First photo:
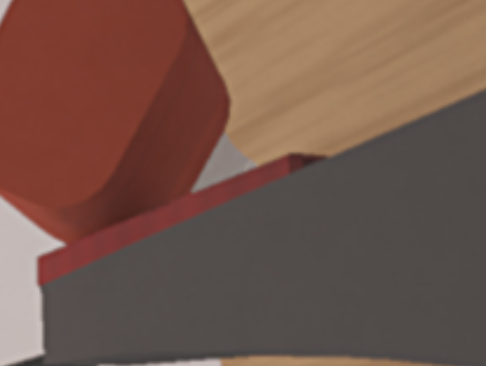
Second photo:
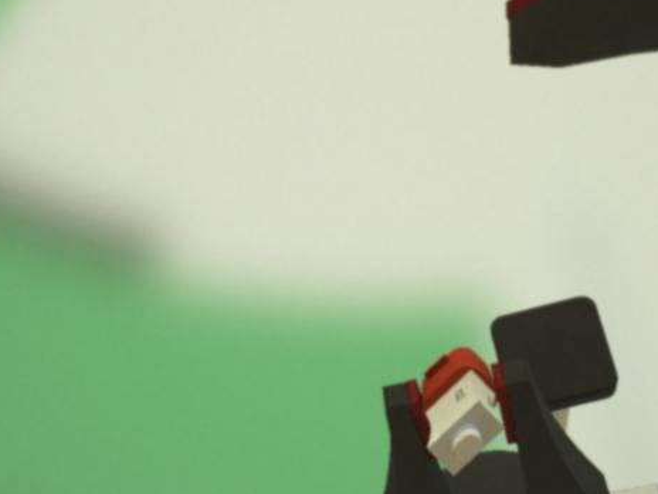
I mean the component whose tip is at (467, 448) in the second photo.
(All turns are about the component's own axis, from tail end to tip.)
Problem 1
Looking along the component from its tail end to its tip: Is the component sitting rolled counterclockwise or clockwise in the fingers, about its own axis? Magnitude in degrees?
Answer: 32° clockwise

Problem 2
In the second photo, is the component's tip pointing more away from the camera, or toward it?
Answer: toward
